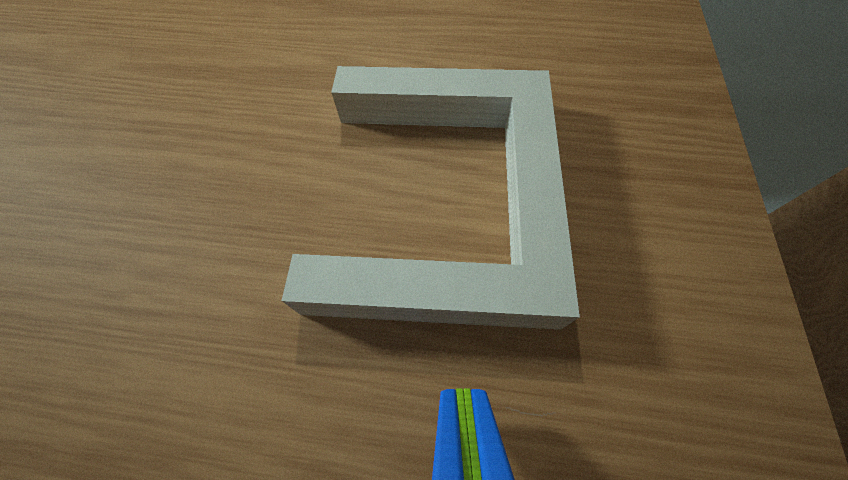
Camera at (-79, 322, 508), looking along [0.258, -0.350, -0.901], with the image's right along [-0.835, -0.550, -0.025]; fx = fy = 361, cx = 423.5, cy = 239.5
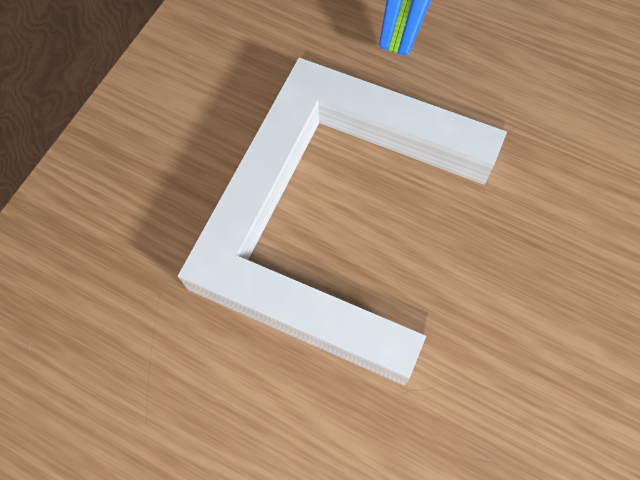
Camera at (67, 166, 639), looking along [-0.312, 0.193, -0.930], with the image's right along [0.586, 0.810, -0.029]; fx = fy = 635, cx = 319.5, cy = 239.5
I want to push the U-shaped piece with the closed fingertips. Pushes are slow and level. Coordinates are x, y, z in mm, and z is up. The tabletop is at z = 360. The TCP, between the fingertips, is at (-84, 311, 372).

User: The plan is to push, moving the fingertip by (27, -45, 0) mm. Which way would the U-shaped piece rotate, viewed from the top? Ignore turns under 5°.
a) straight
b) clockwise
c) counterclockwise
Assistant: a
